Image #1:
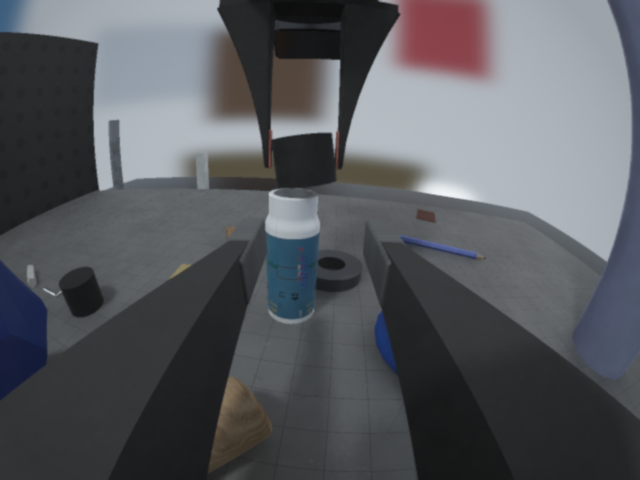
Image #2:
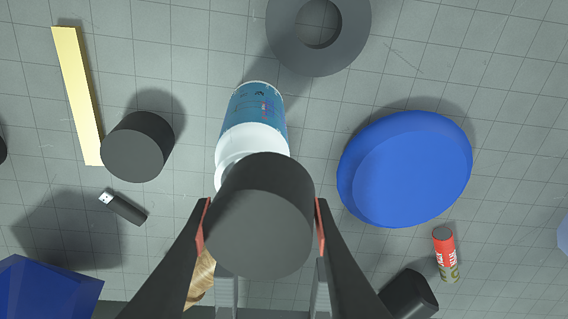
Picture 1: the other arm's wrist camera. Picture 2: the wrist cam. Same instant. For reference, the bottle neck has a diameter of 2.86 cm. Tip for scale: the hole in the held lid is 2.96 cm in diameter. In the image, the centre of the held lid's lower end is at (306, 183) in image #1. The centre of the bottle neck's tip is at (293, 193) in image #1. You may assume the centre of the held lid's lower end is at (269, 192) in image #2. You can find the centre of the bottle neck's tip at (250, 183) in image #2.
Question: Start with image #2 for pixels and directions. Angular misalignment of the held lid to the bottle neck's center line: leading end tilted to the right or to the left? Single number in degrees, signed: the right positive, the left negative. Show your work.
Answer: Leading end at (269, 192)
20 mm back along its center line: (260, 224)
If it were straight, that would be at (270, 228)
The difference has a component of 10.2 px to the left
At about 3.09 px/mm, that's 10.2 / 3.09 = 3.3 mm
Its back end leans asin(3.3 / 20) = 9° that way, so its leading end points to the right
Final answer: 9
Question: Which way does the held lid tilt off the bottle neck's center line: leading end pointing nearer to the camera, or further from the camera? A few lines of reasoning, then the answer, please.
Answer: If it were straight, the held lid would be seen about 35° from end-on
It's seen about 32° from end-on
Its back end leans 35 - 32 = 3° nearer to the camera, so its leading end points further from the camera
Final answer: Further
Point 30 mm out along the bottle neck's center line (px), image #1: (295, 141)
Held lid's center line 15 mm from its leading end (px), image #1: (303, 157)
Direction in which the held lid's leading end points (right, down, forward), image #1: [0.11, 0.93, 0.36]
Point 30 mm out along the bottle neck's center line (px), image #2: (246, 235)
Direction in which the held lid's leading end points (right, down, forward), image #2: [0.12, -0.42, 0.90]
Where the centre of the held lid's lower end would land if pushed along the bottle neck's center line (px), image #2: (269, 183)
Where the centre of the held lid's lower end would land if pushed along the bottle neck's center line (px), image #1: (306, 193)
